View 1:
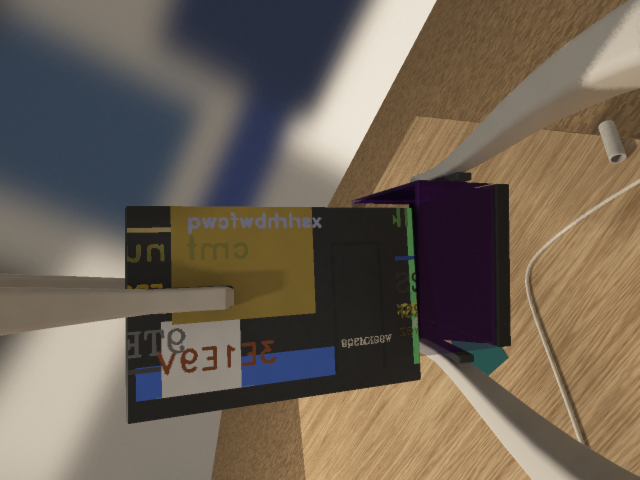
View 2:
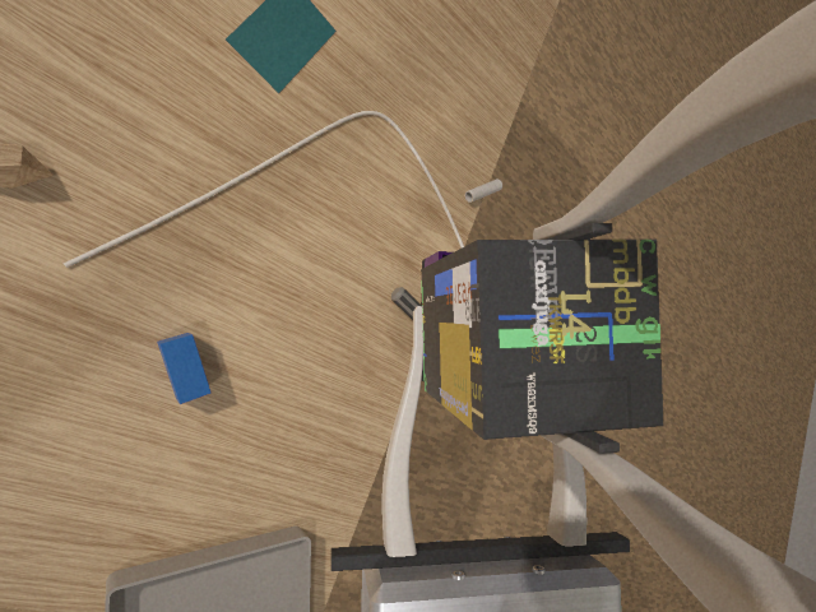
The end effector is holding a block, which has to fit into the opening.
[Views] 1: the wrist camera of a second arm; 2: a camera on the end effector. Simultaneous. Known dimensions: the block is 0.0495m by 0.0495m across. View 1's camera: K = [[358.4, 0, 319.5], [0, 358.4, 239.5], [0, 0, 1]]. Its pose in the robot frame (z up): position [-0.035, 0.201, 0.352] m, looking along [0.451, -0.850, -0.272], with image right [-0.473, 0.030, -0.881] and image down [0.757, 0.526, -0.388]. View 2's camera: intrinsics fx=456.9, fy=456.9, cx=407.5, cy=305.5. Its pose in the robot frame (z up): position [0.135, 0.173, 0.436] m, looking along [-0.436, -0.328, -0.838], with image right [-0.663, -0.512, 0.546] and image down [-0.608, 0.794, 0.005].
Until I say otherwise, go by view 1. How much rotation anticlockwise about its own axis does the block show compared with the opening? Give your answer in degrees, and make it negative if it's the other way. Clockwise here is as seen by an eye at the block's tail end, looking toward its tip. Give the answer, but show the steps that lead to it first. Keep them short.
Across its tip, its midline runs from (376, 220) to (382, 356)
Matched to the opening, that would run from (377, 219) to (380, 355)
So it's rolled about 3° anticlockwise
Final answer: +3
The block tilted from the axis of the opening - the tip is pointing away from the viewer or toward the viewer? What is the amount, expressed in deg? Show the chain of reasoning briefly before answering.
Tip at (379, 287)
30 mm back along its center line: (297, 292)
If it were straight, that would be at (297, 291)
The difference has a component of 0.1 px away from the viewer
At about 0.7 px/mm, that's 0.1 / 0.7 = 0.1 mm
Its tail end leans asin(0.1 / 30) = 0° that way
Final answer: 0°
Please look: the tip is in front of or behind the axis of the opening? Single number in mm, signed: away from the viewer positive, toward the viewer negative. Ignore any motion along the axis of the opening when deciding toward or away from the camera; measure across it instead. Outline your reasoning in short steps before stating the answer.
View 1: tip at (379, 287), opening at (378, 263)
View 2: tip at (480, 327), opening at (497, 316)
Let g be the gap along the axis, d the offset away from view 1's camera, and s the offset downward in view 1
s ≈ 8.8 mm
In view 1 it looks 0.1 mm out along the axis: 0.9 g + 0.44 d - 0.02 s = 0.1
In view 2 it looks 5.0 mm across the axis (down is positive): -1.0 d + 0.09 s = 5.0
Solving: g = 2.4 mm, d = -4.2 mm
Final answer: -4.2
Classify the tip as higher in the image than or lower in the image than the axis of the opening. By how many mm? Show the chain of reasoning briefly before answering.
Tip at (379, 287), opening at (378, 263)
Gap along the axis ≈ 2.3 mm
Pushed straight in, it lands at (385, 287)
Its miss has a component of 24.2 px toward the bottom of the picture
Scale that way ≈ 2.76 px/mm
Offset = 24.2 / 2.76 = 8.8 mm
Final answer: Lower, 8.8 mm
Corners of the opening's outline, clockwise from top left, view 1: (352, 203), (415, 185), (416, 350), (353, 317)
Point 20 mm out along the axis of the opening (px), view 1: (327, 264)
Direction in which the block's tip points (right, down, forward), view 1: [0.96, -0.02, 0.29]
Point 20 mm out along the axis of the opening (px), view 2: (516, 316)
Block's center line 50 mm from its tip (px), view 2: (531, 332)
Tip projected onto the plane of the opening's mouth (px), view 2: (478, 327)
